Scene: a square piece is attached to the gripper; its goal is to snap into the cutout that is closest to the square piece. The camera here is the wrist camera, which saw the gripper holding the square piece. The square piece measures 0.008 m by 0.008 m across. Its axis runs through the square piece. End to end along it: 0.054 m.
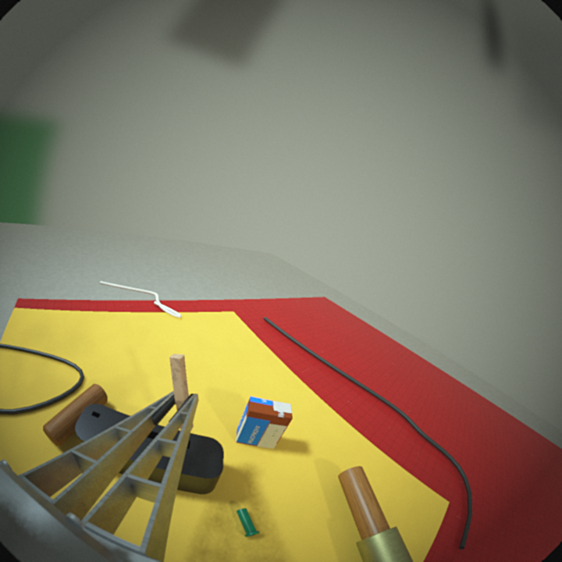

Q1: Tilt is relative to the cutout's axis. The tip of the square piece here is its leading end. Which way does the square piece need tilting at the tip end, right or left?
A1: Left

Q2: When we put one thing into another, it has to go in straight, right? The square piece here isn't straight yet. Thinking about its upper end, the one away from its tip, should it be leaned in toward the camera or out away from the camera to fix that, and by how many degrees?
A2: In toward the camera, 20 degrees.

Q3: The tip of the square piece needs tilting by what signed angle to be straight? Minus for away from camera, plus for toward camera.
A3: -20°

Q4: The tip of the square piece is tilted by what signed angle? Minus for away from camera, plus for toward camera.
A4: +20°
